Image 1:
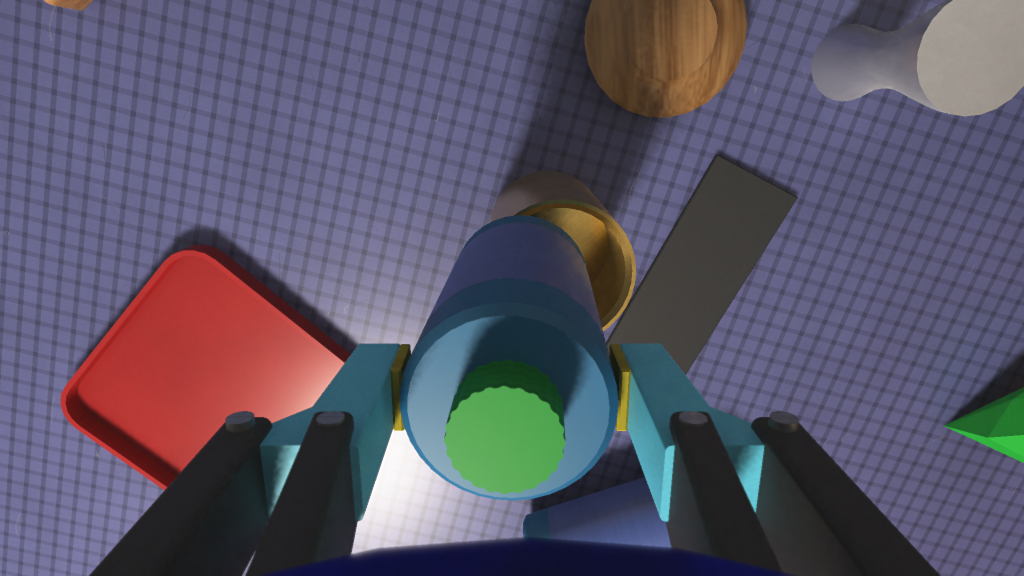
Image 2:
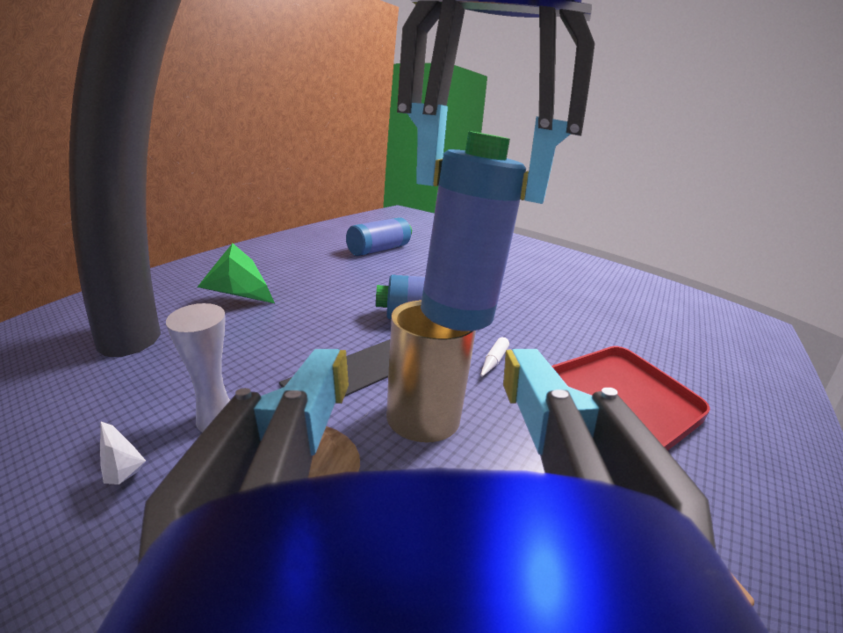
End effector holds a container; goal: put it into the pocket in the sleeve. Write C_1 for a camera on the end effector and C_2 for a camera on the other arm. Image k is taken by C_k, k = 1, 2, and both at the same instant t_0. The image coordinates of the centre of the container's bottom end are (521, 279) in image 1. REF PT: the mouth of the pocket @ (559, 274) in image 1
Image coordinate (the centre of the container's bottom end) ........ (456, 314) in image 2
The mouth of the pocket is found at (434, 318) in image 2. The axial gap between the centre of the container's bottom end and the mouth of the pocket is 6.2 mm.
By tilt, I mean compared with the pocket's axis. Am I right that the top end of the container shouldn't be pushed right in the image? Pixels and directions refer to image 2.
Yes
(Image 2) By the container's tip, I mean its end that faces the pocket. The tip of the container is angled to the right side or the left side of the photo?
It is angled to the left side.
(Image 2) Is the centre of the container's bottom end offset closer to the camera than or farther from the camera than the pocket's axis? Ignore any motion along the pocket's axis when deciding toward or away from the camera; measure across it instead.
Closer
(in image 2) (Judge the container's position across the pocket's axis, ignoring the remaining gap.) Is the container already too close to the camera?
Yes
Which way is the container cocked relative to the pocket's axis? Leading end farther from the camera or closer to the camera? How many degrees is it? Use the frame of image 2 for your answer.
1° farther
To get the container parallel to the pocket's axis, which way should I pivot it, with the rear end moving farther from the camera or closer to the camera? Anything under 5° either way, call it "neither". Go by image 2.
neither
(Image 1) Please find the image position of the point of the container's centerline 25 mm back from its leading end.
(518, 302)
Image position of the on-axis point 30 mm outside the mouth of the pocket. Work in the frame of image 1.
(567, 301)
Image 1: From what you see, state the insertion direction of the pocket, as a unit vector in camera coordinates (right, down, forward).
[0.00, -0.29, 0.96]
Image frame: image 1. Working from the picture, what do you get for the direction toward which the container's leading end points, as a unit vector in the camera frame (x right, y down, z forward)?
[0.05, -0.30, 0.95]
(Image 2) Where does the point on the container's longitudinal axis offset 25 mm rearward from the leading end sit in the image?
(464, 276)
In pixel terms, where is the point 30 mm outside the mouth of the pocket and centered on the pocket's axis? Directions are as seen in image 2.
(439, 273)
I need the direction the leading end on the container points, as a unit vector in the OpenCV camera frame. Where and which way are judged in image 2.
[-0.13, 0.88, 0.45]
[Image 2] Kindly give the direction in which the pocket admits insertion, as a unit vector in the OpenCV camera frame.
[-0.09, 0.89, 0.44]
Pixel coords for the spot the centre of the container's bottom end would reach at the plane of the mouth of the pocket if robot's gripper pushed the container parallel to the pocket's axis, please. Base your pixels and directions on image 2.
(455, 323)
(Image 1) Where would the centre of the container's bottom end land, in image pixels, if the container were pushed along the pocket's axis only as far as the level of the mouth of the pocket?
(520, 274)
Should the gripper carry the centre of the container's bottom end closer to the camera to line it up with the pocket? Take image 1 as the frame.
No
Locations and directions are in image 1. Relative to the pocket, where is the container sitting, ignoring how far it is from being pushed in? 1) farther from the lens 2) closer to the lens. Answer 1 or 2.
2
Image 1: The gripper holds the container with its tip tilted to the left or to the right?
The tip is tilted to the right.
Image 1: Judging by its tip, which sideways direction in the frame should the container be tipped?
Left
